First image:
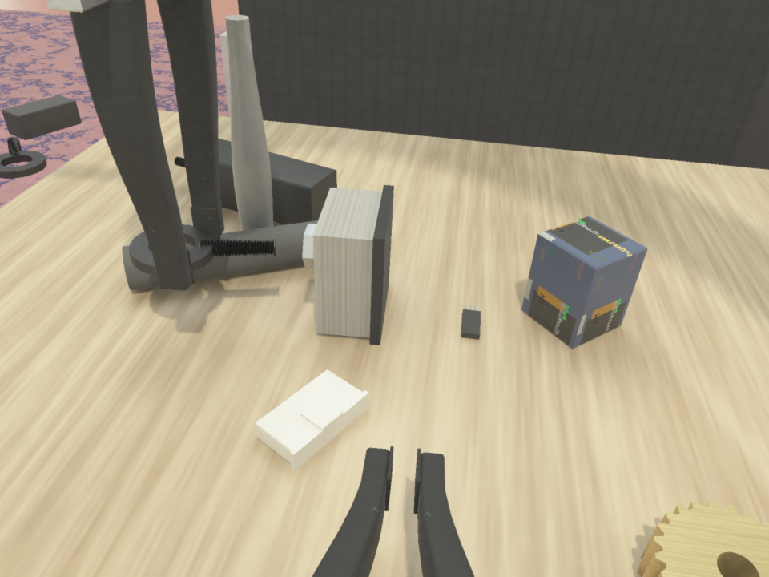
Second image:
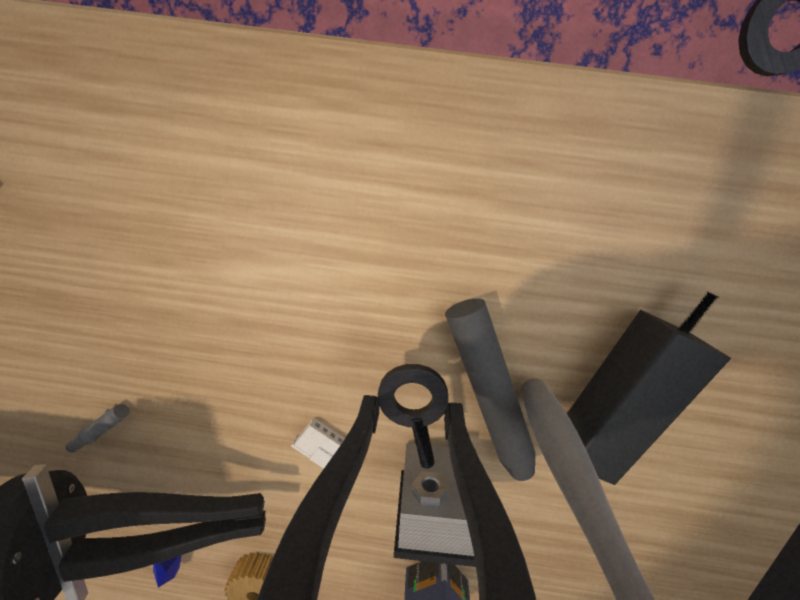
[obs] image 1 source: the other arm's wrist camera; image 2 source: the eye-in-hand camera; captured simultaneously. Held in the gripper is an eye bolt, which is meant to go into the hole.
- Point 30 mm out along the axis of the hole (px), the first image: (240, 240)
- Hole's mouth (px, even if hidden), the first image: (306, 245)
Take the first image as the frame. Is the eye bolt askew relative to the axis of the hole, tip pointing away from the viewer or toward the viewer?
Away
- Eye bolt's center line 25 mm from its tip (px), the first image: (217, 248)
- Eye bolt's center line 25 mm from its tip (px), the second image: (419, 426)
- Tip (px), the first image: (275, 247)
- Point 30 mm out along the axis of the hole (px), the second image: (435, 439)
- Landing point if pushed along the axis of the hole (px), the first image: (305, 249)
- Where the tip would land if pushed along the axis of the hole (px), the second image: (425, 482)
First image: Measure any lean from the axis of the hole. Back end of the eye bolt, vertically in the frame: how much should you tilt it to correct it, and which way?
5°, up
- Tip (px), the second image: (427, 463)
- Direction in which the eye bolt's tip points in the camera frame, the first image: [0.98, -0.02, 0.17]
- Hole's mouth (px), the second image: (430, 484)
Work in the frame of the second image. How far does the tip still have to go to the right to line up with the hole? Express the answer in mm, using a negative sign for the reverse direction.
3
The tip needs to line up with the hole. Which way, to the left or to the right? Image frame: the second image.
Right
